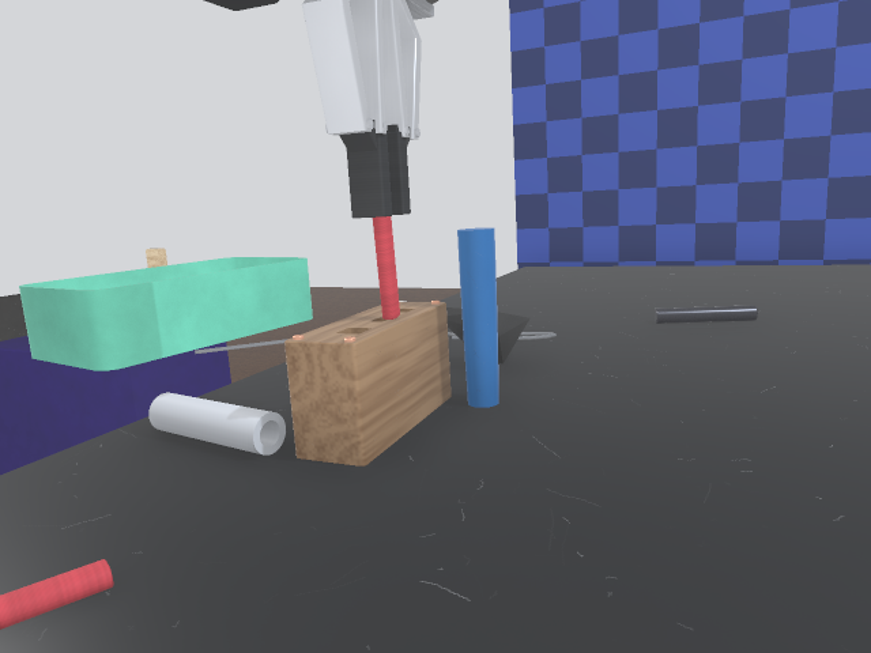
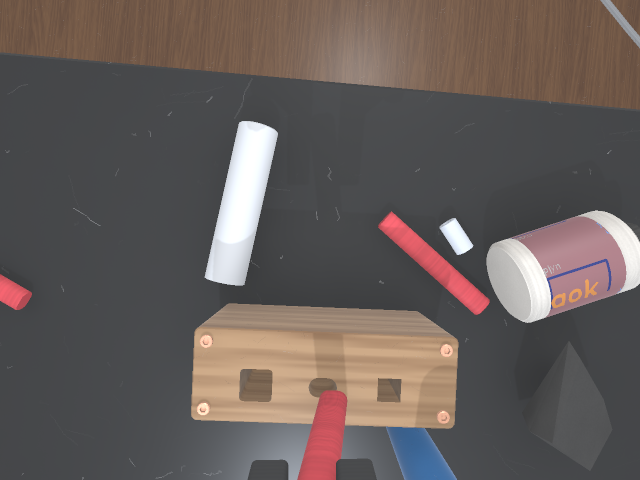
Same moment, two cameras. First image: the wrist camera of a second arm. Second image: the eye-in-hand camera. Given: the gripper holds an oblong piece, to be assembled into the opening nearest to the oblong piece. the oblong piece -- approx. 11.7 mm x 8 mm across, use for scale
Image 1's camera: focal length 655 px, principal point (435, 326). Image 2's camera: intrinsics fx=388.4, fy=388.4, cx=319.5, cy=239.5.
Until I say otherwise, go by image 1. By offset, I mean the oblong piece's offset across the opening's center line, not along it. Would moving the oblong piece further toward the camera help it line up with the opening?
Yes
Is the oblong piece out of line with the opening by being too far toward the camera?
No
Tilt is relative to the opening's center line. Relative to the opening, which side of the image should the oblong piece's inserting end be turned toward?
Left
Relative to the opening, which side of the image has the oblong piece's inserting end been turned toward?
Right
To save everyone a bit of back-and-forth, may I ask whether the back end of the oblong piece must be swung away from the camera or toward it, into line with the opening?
Away
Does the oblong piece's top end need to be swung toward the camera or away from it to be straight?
The top end needs to be swung away from the camera.
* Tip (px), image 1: (391, 316)
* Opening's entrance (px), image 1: (380, 319)
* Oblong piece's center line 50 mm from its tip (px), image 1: (382, 223)
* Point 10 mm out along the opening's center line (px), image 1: (379, 301)
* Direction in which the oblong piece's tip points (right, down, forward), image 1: [0.07, 0.94, 0.34]
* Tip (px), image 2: (333, 399)
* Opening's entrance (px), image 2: (322, 387)
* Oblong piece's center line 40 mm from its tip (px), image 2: (322, 456)
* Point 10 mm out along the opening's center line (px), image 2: (323, 397)
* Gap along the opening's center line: 0.9 mm
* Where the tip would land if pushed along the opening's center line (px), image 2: (333, 398)
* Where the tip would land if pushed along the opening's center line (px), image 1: (391, 318)
